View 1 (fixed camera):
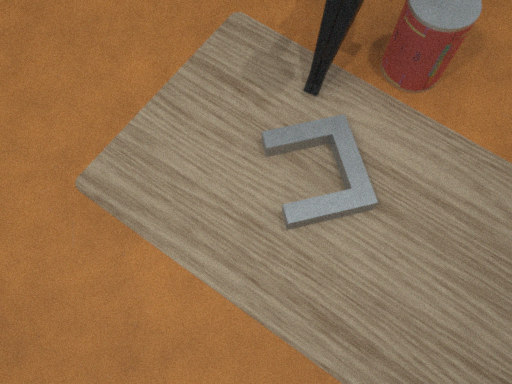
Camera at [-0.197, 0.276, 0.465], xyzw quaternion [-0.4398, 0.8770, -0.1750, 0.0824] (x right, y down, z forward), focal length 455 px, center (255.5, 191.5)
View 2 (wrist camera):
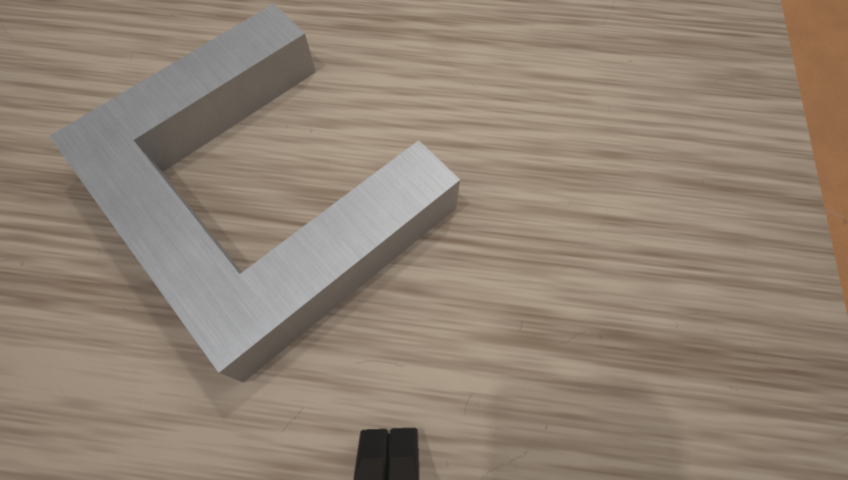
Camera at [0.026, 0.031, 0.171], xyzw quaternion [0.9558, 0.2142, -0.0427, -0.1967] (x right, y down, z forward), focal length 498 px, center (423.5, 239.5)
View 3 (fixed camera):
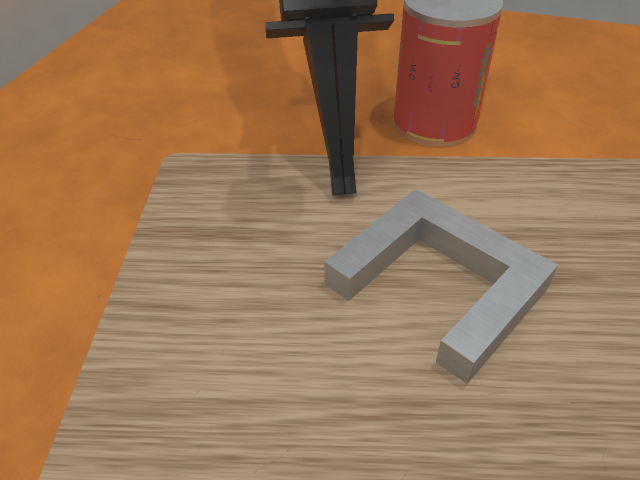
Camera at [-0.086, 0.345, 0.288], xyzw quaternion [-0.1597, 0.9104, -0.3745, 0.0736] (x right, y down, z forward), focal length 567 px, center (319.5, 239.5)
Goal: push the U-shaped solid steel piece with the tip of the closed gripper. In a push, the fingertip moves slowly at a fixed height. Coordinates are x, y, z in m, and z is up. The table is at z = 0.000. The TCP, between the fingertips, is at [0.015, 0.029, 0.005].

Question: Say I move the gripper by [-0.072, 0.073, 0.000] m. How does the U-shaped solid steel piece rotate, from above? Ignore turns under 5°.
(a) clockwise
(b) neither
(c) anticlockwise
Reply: c

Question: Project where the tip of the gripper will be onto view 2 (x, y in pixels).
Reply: [308, 173]

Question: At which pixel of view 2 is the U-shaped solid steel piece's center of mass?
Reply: [237, 189]

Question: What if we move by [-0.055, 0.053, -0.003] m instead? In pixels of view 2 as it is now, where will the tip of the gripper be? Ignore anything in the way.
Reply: [321, 235]
